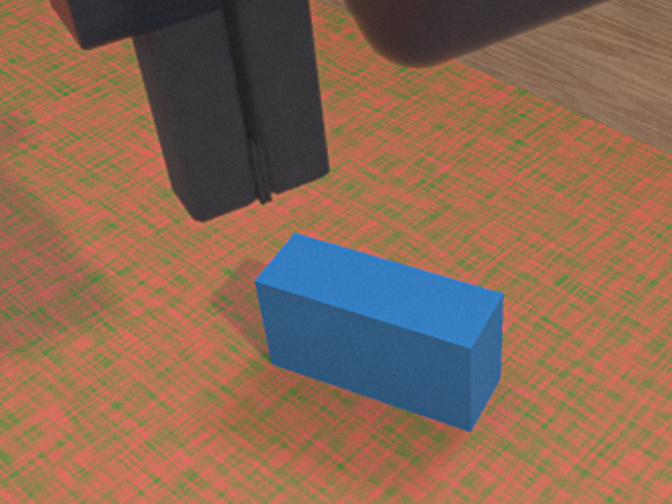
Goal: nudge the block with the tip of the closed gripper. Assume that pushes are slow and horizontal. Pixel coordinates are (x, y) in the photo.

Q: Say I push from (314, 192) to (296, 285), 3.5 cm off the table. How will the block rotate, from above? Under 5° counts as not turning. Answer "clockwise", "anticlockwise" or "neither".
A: anticlockwise
